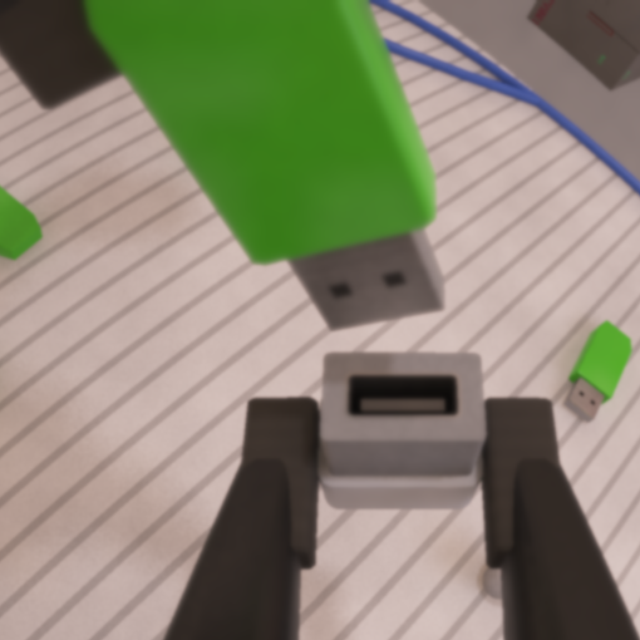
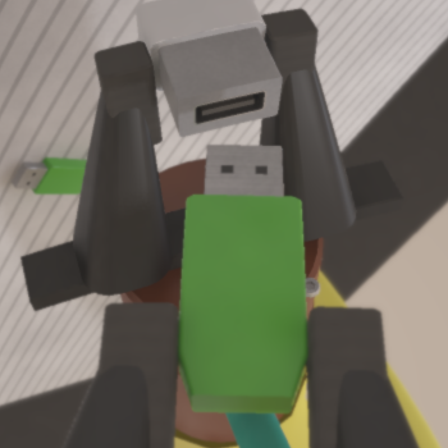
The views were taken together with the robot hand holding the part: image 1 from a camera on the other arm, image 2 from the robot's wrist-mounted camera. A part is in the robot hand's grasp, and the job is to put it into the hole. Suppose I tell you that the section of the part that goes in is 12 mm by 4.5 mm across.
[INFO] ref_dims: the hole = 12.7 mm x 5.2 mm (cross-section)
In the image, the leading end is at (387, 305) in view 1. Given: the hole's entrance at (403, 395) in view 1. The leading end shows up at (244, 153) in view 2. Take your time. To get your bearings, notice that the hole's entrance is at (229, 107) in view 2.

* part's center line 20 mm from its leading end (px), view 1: (309, 152)
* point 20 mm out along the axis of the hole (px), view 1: (408, 301)
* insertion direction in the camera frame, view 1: [0.00, 0.34, 0.94]
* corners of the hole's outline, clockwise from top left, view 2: (195, 106), (265, 90), (263, 108), (195, 124)
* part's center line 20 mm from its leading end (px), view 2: (243, 251)
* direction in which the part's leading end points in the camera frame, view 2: [0.00, -0.91, 0.41]
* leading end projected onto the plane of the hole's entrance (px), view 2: (220, 95)
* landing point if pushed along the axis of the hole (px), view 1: (387, 363)

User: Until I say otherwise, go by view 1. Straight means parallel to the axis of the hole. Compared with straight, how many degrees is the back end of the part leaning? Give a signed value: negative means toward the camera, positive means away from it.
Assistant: +9°

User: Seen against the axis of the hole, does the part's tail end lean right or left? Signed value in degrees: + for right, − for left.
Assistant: -19

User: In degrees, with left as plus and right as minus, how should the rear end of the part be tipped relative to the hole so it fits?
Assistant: -19°

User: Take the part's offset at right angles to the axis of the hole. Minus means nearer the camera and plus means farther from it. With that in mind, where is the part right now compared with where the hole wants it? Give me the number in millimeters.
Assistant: +4.0 mm

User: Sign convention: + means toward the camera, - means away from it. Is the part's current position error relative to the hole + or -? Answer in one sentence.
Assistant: The error is -.

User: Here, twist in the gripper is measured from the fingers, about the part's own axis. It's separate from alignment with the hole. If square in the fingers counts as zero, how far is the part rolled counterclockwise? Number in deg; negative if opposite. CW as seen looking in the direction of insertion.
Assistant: 0
